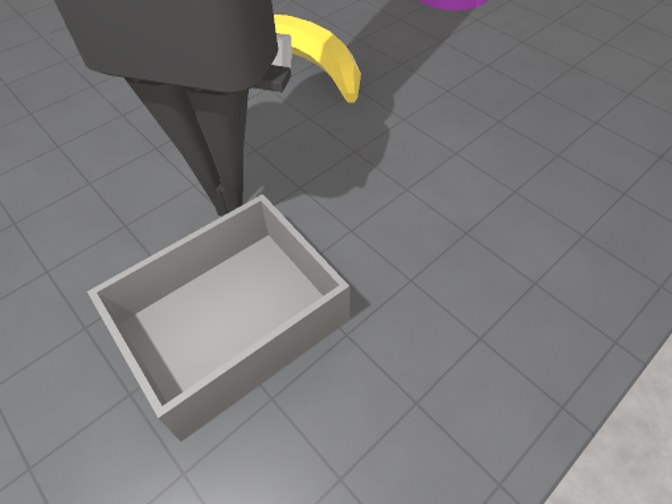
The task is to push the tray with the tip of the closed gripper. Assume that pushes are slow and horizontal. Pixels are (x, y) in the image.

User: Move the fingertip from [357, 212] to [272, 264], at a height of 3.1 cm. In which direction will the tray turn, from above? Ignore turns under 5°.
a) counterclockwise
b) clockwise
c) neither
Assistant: c
